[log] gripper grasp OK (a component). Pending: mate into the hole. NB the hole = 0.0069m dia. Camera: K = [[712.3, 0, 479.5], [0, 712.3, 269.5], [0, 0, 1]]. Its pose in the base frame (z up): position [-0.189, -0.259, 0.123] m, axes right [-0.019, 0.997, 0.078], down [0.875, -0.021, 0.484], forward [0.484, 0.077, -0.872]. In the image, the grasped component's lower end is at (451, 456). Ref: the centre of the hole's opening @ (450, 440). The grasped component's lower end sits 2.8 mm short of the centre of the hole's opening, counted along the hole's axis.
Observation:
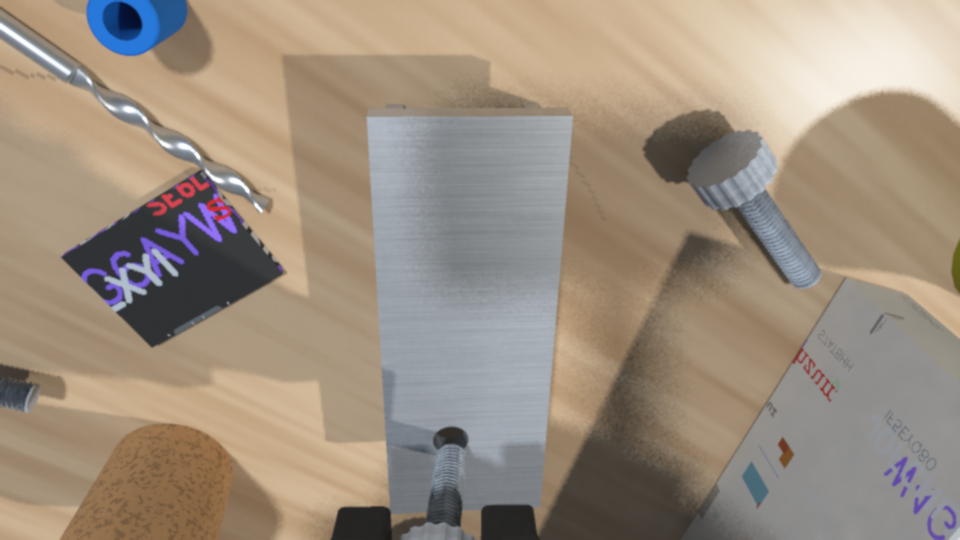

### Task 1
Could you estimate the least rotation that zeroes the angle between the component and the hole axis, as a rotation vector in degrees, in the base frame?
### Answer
[-7, 9, 0]
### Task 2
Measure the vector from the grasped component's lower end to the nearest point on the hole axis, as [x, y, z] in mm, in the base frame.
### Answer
[-1.5, -0.1, 0.0]
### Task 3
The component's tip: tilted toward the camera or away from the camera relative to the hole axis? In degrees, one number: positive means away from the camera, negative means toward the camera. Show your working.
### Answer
If it were straight, the component would be seen about 44° from end-on
It's seen about 35° from end-on
Its rear end leans 44 - 35 = 9° toward the camera, so its tip points away from the camera
Answer: 9
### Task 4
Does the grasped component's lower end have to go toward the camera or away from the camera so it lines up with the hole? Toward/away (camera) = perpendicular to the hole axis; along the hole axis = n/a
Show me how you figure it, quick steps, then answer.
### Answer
Tip at (451, 456), hole at (450, 440)
Gap along the axis ≈ 2.8 mm
Pushed straight in, it lands at (451, 446)
Its miss has a component of 6.1 px away from the camera
Scale that way ≈ 3.92 px/mm
Offset = 6.1 / 3.92 = 1.6 mm
Answer: Toward
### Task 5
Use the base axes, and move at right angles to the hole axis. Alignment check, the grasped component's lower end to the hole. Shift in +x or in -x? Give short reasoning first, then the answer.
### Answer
Move right ≈ 0.0 mm, along [-0.05, 1.00, 0.00]
Move away from the camera ≈ -1.5 mm, along [1.00, 0.05, 0.00]
x: 0.0 × -0.05 + -1.5 × 1.0 = -1.5 mm
Answer: -x
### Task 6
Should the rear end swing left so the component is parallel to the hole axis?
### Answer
No
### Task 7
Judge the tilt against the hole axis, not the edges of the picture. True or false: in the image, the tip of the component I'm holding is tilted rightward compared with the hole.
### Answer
True
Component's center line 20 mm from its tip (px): (442, 528)
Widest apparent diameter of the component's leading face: 30 px
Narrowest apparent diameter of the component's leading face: 26 px
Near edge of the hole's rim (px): (449, 426)
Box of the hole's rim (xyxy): [432, 426, 468, 453]
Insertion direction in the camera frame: [-0.08, -0.48, 0.87]
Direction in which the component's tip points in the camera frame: [0.04, -0.34, 0.94]
